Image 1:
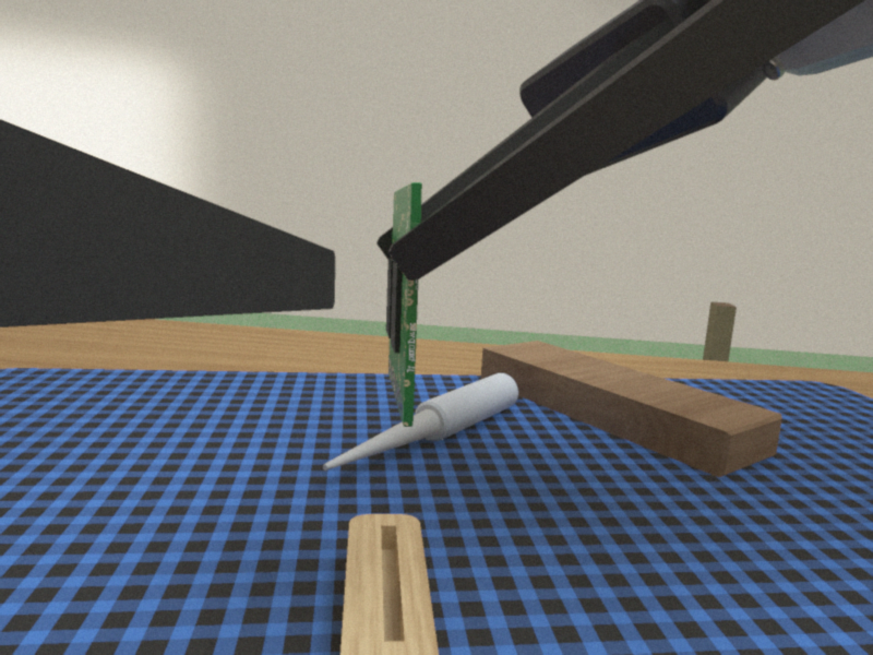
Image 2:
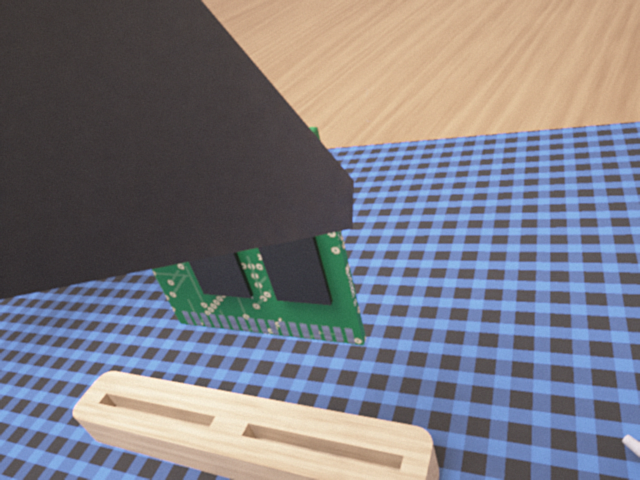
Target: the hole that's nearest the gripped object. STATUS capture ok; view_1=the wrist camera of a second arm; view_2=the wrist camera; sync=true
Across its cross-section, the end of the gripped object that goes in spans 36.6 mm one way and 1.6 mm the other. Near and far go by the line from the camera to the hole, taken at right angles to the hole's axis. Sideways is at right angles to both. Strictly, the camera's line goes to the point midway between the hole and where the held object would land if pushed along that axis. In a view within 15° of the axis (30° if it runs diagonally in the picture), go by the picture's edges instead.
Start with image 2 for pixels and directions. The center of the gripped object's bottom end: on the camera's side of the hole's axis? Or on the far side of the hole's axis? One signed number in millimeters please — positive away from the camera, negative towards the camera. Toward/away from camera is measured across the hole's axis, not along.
-0.6
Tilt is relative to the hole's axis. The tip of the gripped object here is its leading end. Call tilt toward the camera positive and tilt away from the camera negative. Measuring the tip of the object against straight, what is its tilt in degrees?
-2°
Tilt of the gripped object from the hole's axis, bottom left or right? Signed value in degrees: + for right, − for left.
-2
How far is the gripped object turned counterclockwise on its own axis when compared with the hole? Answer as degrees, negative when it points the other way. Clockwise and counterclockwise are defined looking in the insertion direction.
2
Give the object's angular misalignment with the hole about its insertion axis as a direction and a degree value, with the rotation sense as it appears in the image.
anticlockwise 2 deg
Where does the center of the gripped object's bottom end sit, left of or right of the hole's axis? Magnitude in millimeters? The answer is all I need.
Right, 0.5 mm
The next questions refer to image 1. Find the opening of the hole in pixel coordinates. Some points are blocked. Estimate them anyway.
[391, 575]
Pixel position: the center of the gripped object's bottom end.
[398, 396]
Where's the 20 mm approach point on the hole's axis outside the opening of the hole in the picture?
[395, 481]
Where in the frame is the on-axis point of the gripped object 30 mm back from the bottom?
[404, 234]
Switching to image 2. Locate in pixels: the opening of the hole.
[317, 445]
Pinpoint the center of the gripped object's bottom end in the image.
[267, 331]
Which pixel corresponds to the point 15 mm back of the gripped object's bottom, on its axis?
[241, 267]
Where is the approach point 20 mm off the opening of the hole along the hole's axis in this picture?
[290, 388]
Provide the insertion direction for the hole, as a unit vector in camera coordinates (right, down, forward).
[0.26, 0.79, 0.56]
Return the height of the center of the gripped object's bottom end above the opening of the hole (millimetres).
36.8 mm
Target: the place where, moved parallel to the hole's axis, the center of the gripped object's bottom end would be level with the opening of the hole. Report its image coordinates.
[320, 446]
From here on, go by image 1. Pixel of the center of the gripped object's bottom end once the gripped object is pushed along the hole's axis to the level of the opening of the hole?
[391, 572]
